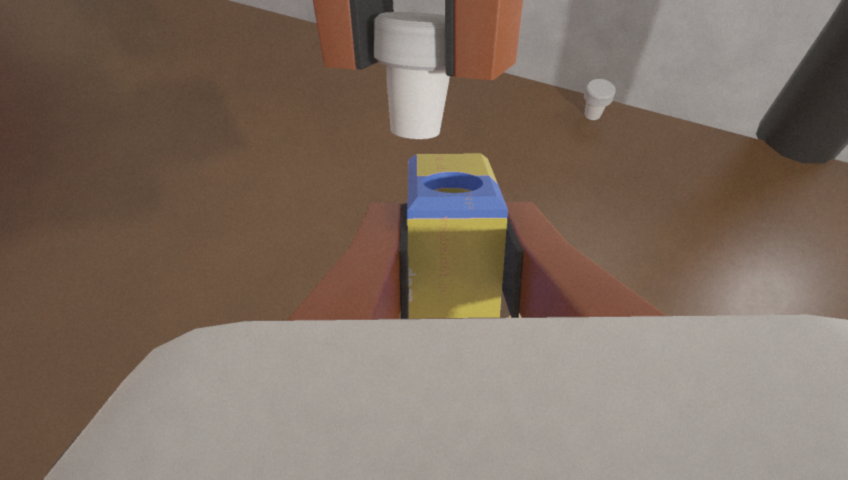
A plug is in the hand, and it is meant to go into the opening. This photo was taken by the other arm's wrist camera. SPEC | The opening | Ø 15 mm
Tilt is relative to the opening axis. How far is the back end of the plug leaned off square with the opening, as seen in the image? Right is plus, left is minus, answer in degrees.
3°

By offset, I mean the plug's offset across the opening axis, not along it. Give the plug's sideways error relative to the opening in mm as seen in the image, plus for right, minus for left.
-10 mm

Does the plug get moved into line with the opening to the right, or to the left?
right

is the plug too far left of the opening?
yes

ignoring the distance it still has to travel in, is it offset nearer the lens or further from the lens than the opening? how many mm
further from the lens, 4 mm

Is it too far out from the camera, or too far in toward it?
Too far out from the camera, 4 mm.

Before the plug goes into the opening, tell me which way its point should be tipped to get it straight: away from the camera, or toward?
Toward

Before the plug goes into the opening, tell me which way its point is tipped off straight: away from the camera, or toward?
Away
